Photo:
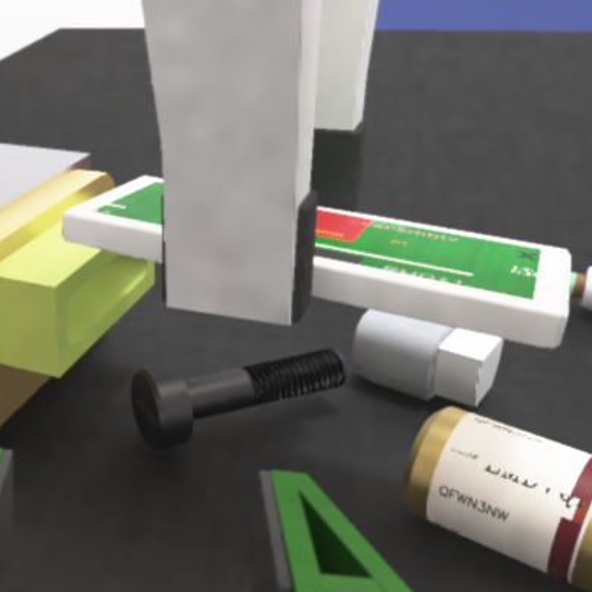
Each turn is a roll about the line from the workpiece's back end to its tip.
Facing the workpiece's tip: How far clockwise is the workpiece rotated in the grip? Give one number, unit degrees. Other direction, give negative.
-5
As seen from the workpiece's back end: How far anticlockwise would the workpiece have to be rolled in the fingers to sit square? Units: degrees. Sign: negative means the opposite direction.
5
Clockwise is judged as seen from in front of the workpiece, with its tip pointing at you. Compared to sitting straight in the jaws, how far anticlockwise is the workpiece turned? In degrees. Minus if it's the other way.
5
